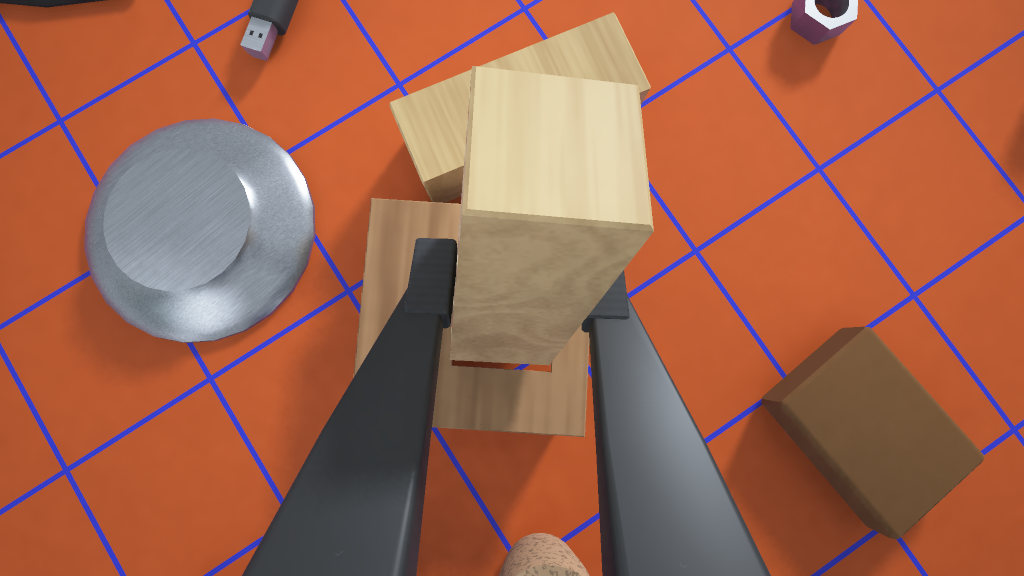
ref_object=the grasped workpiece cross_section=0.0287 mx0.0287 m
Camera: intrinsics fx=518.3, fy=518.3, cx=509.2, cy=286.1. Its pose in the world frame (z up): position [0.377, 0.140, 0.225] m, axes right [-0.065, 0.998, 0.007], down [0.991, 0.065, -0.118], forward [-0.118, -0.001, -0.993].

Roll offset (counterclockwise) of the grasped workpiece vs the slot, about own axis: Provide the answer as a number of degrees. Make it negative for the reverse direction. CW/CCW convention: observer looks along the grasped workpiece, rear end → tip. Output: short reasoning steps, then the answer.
Across its tip, its midline runs from (454, 313) to (546, 319)
Matched to the slot, that would run from (455, 312) to (546, 320)
So it's rolled about 1° counterclockwise
Final answer: 1
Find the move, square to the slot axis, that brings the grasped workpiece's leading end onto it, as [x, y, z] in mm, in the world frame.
[0.4, 1.2, 0.0]
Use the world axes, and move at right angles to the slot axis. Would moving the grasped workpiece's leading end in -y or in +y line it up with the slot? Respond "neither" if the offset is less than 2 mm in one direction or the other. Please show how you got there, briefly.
Move right ≈ 1.1 mm, along [-0.06, 1.00, 0.00]
Move down in the image ≈ 0.4 mm, along [1.00, 0.06, 0.00]
y: 1.1 × 1.0 + 0.4 × 0.06 = 1.1 mm
Final answer: neither
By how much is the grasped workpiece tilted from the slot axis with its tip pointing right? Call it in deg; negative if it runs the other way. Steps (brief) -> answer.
Tip at (501, 316)
50 mm back along its center line: (528, 235)
If it were straight, that would be at (498, 301)
The difference has a component of 29.7 px right
At about 4.86 px/mm, that's 29.7 / 4.86 = 6.1 mm
Its rear end leans asin(6.1 / 50) = 7° that way, so its tip points left
Final answer: -7
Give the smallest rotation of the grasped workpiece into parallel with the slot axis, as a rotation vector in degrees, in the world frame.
[6, 17, 0]
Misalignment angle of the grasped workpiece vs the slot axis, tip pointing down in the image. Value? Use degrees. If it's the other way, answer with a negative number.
16
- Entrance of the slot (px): (504, 318)
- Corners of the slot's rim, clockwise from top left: (458, 266), (557, 272), (551, 372), (451, 365)
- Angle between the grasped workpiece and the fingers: 79 degrees
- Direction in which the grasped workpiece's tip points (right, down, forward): [-0.13, 0.39, 0.91]
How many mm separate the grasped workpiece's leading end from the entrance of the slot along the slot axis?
Hard to tell when looking along the axis: about 0 to 11 mm. A look from the side would help.
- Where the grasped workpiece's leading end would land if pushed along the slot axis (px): (501, 317)
